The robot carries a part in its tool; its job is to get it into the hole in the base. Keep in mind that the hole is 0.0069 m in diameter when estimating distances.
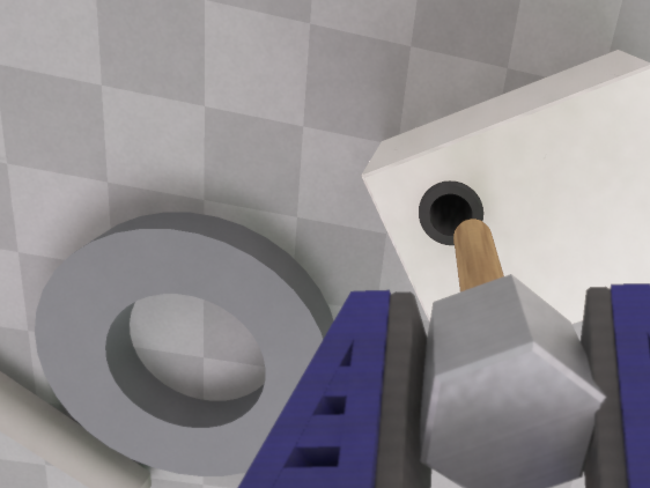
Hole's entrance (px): (451, 215)
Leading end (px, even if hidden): (472, 237)
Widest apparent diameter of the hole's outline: 44 px
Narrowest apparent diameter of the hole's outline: 42 px
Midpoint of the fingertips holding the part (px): (503, 329)
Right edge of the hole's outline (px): (472, 216)
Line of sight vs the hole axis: 17°
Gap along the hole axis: 3.5 mm
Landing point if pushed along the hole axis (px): (472, 230)
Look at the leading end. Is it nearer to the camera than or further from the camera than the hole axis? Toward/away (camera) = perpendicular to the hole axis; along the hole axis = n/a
Further
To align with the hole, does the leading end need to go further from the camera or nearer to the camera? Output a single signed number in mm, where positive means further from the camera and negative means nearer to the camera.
-2.2
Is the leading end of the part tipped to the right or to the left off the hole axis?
Left
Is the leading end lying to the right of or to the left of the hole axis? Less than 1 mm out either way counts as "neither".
Right
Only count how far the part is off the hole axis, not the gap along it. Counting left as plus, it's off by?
-3.6 mm
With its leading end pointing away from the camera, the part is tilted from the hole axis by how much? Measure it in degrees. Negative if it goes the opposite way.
1
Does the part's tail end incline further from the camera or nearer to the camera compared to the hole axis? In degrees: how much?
Nearer, 1°
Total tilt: 4°
